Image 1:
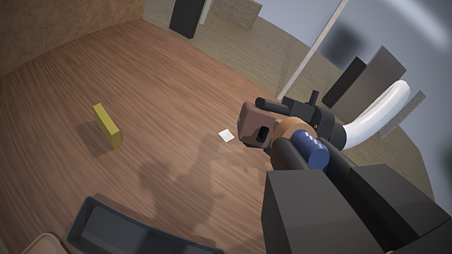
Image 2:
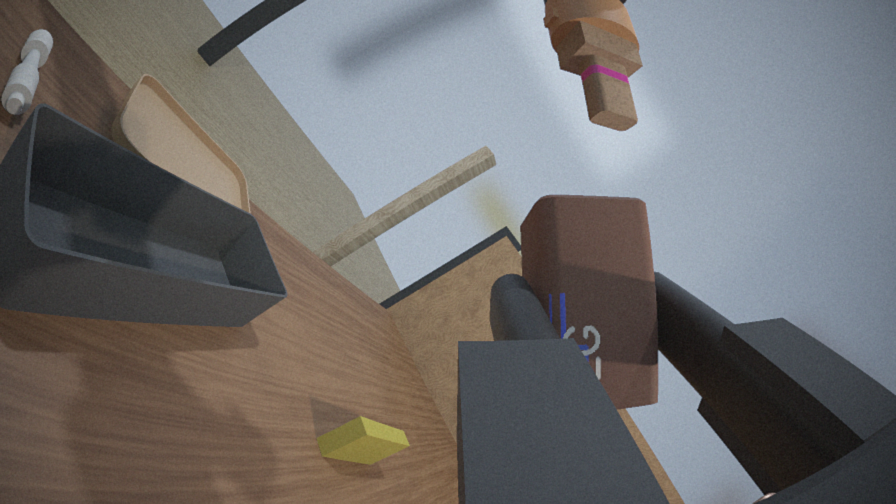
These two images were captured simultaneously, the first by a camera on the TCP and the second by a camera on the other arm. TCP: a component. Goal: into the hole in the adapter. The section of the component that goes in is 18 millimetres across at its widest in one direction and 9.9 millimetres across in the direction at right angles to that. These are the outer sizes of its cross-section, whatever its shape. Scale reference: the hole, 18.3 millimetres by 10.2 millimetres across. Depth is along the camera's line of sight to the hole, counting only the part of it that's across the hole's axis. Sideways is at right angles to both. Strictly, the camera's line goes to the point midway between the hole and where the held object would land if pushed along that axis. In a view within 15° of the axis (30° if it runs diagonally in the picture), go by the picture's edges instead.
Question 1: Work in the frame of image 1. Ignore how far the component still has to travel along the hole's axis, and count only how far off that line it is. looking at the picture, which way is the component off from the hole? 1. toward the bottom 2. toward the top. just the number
2

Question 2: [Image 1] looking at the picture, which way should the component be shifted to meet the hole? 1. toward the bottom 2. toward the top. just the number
1

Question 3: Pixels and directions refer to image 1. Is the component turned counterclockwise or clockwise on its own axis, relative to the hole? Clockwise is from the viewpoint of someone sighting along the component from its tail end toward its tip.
Counterclockwise

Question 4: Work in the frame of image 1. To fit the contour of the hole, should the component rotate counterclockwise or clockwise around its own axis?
Clockwise

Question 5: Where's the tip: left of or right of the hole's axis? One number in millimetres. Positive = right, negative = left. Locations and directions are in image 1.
8.6

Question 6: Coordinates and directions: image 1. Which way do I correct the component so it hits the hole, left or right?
left

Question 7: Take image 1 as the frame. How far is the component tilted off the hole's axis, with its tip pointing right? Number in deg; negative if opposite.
-1
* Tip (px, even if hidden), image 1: (278, 128)
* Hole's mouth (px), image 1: (262, 134)
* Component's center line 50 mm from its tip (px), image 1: (297, 150)
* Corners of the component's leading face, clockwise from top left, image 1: (274, 119), (284, 119), (282, 138), (272, 138)
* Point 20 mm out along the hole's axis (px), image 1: (266, 140)
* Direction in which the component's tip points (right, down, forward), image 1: [0.01, -0.27, 0.96]
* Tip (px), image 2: (614, 121)
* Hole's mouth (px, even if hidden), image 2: (576, 205)
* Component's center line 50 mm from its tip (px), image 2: (589, 19)
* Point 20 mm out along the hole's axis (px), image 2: (569, 148)
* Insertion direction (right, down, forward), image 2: [0.00, 0.98, -0.22]
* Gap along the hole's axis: 30.0 mm
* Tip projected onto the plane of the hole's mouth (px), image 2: (628, 203)
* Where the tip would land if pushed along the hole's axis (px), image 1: (271, 120)
